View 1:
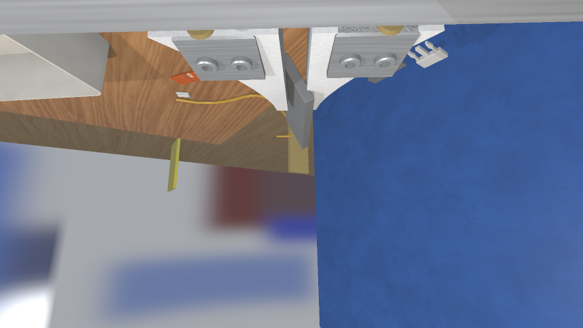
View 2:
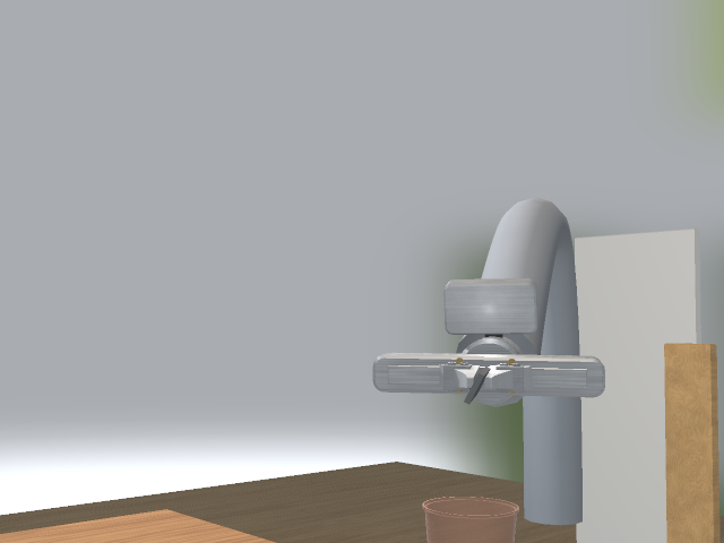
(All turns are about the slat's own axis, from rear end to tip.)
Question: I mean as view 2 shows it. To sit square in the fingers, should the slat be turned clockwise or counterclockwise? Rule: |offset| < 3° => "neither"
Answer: Counterclockwise

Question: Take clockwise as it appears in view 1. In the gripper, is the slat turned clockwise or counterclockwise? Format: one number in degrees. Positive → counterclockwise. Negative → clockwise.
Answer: 28

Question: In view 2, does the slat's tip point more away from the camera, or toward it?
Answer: Toward

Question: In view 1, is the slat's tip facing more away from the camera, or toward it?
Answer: Away
